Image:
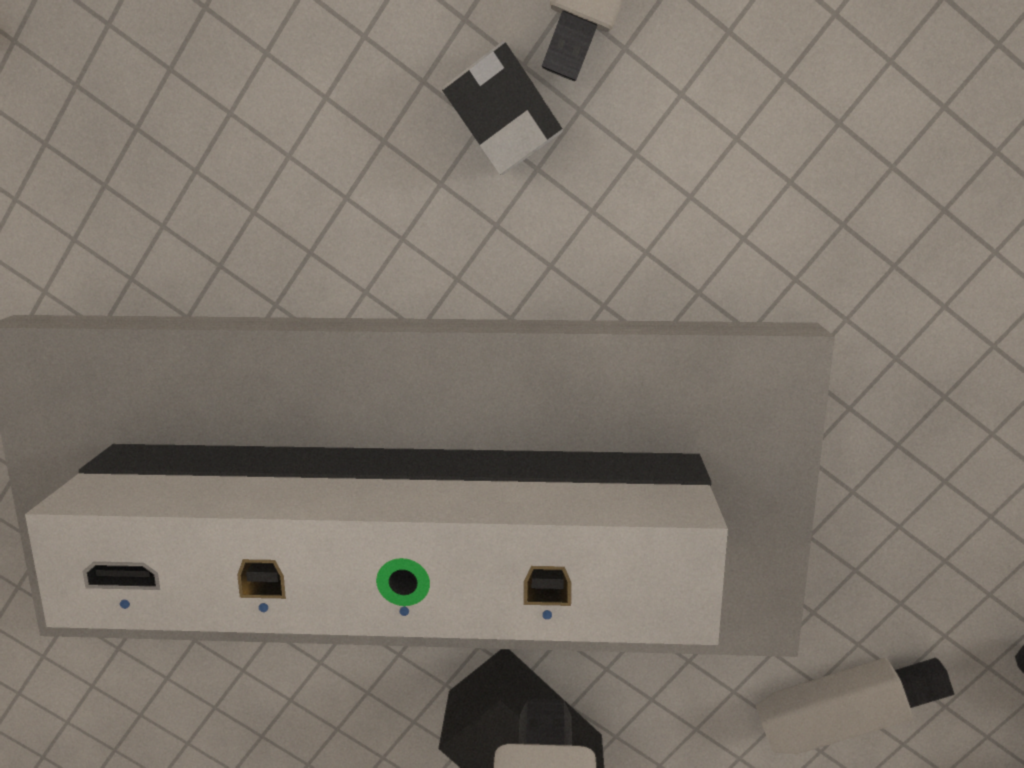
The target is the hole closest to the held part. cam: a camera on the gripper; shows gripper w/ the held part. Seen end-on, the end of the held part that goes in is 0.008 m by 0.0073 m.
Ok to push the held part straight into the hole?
Yes. It's lined up and straight, so slide it straight in.
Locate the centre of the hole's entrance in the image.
(547,585)
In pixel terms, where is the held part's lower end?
(545,717)
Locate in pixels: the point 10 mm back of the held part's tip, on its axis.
(544,763)
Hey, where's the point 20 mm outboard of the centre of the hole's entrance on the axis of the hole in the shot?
(546,645)
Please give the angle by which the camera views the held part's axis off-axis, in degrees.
39°
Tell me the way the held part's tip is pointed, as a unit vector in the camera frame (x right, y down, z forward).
[0.05, -0.30, 0.95]
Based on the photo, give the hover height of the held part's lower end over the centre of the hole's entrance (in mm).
39 mm
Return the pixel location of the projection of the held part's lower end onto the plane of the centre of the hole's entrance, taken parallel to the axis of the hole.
(547,585)
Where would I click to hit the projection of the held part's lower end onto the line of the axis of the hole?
(545,718)
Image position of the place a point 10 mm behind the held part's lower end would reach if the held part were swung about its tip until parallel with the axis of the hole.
(544,764)
